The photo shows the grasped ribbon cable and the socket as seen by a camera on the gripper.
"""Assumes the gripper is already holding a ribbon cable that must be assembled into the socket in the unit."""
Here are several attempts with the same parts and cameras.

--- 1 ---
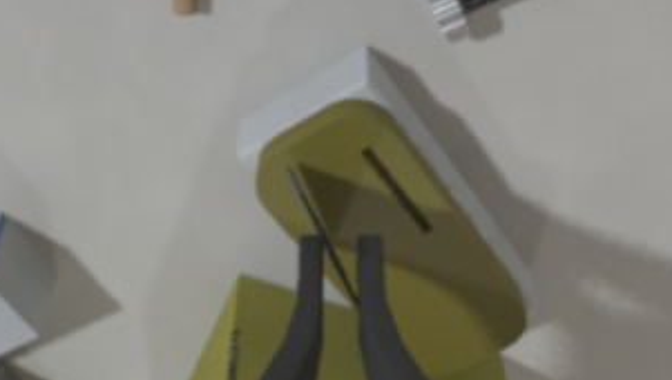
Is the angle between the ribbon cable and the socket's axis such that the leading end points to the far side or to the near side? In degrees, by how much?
far side, 1°
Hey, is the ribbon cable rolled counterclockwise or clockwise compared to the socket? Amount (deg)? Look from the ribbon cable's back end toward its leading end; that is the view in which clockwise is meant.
clockwise, 12°
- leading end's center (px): (310, 208)
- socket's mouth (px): (397, 192)
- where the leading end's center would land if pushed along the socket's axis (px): (310, 202)
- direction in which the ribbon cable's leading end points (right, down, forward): [-0.27, -0.54, 0.80]

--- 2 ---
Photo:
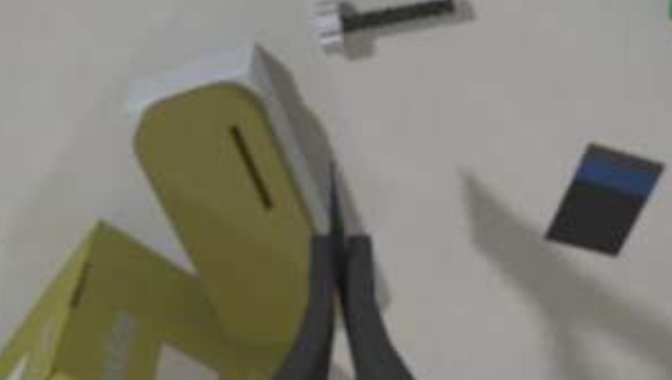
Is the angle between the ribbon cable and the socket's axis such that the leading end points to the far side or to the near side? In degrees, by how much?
far side, 3°
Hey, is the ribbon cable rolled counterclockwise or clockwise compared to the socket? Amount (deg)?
clockwise, 9°
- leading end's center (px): (342, 210)
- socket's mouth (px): (252, 170)
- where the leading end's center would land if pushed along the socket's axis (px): (342, 136)
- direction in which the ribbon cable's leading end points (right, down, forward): [0.03, -0.52, 0.85]

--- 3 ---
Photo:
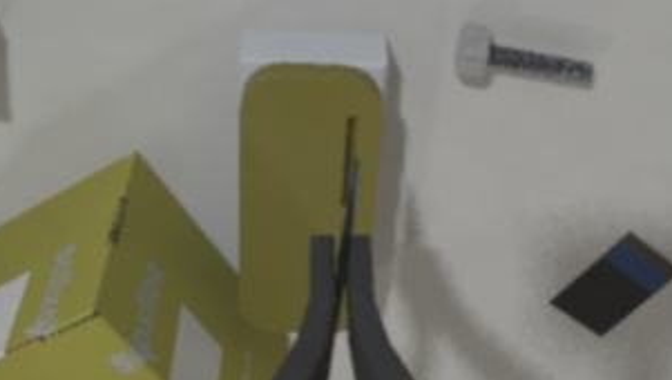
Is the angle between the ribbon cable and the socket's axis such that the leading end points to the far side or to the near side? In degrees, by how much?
far side, 1°
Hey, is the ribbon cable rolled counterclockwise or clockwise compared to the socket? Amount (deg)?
0°
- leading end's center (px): (354, 205)
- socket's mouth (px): (349, 164)
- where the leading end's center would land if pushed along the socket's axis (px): (351, 144)
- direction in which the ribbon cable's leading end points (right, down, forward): [0.13, -0.58, 0.81]

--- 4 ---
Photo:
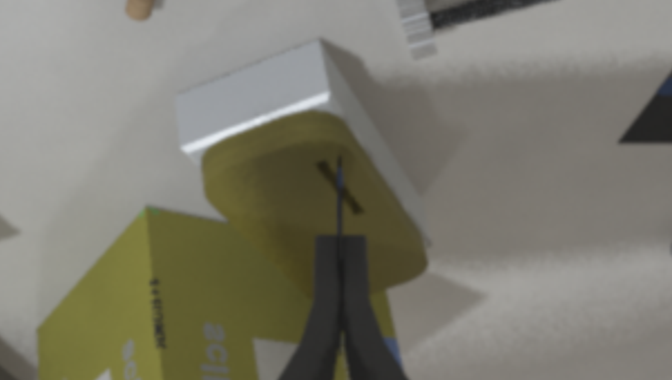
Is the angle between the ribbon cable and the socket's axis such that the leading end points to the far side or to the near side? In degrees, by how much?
far side, 24°
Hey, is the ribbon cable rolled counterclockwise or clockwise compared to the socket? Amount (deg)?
clockwise, 23°
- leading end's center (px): (339, 203)
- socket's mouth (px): (341, 189)
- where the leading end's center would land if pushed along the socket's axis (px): (335, 184)
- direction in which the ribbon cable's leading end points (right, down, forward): [0.00, -0.59, 0.81]

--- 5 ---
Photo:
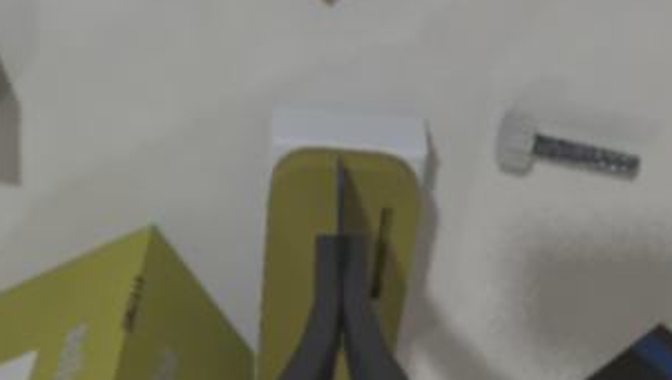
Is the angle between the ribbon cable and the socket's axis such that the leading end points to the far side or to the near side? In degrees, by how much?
near side, 1°
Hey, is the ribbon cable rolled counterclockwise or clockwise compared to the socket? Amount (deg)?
counterclockwise, 5°
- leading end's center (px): (339, 203)
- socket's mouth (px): (381, 255)
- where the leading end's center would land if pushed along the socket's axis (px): (339, 200)
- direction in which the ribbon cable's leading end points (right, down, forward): [0.00, -0.59, 0.81]

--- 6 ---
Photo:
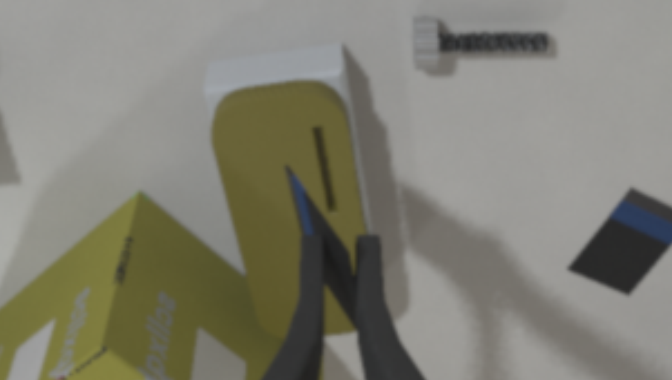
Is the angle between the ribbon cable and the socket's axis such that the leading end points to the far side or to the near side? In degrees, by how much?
far side, 5°
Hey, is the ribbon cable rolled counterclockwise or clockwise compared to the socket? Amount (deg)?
counterclockwise, 1°
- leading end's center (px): (297, 212)
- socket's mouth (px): (325, 171)
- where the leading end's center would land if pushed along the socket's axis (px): (300, 130)
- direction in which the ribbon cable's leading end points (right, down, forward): [-0.36, -0.50, 0.79]

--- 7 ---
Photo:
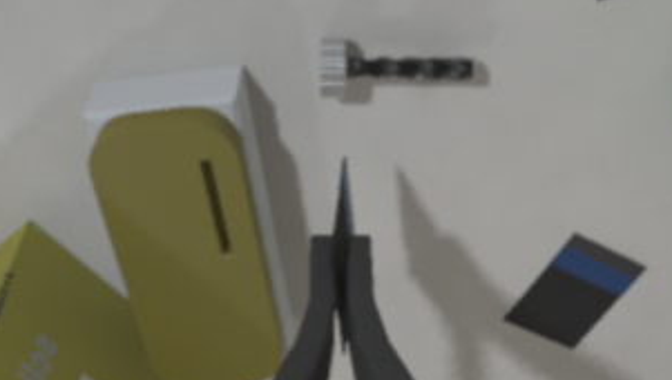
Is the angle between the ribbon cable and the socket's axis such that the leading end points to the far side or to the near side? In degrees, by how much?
far side, 1°
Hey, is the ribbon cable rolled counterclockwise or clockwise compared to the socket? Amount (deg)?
clockwise, 1°
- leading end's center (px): (350, 205)
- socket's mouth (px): (216, 210)
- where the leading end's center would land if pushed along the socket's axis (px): (350, 198)
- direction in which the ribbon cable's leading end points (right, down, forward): [0.09, -0.57, 0.82]

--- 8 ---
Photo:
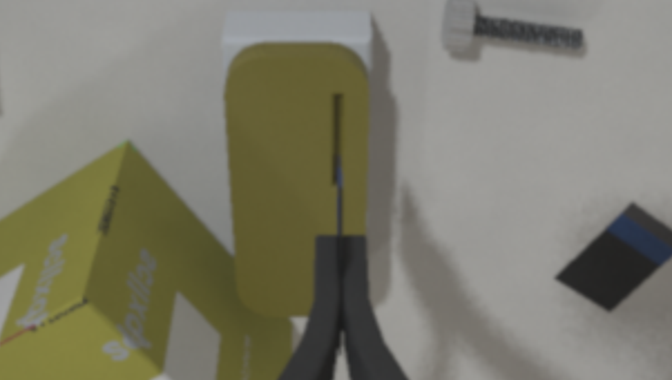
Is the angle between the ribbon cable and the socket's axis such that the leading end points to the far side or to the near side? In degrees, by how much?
0°
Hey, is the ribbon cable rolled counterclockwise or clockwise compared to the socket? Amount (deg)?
0°
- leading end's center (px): (339, 203)
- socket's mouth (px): (338, 142)
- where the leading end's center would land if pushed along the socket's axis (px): (338, 142)
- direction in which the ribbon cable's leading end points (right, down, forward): [0.00, -0.59, 0.81]
